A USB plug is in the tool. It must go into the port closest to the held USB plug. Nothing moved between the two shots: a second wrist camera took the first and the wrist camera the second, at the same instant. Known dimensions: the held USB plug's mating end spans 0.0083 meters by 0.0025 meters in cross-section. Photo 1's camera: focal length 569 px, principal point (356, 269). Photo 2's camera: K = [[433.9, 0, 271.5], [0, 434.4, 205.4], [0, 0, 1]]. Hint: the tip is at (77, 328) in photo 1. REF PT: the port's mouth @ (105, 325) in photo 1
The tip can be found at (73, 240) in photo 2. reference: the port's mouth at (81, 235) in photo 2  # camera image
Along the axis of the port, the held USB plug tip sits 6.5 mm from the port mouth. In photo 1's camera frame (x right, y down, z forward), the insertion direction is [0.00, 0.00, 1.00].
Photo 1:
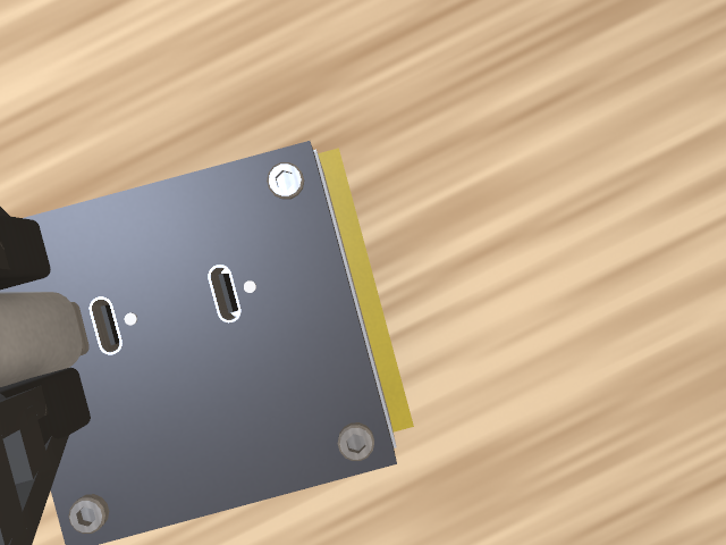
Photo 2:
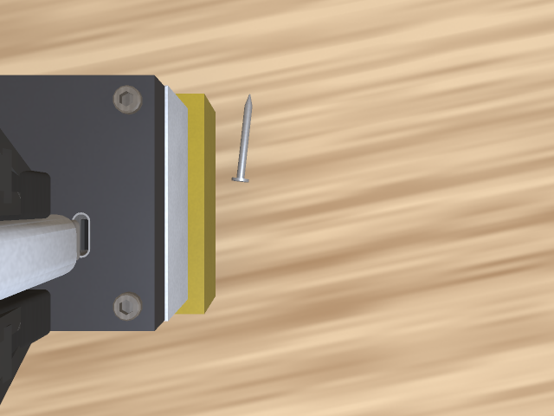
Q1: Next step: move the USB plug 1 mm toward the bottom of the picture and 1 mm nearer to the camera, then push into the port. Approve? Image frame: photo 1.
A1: Yes. It's already straight, so go ahead.
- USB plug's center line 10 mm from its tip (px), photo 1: (40, 333)
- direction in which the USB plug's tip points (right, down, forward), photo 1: [0.00, 0.03, 1.00]
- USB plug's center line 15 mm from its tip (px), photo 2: (32, 250)
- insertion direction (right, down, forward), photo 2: [0.00, 0.00, 1.00]
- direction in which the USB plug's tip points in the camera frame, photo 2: [0.00, -0.03, 1.00]
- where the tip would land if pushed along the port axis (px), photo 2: (87, 238)
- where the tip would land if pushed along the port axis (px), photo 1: (96, 324)
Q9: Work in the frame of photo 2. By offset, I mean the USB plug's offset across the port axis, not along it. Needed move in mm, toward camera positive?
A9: -1 mm
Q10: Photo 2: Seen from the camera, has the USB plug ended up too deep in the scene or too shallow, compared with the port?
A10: Too shallow
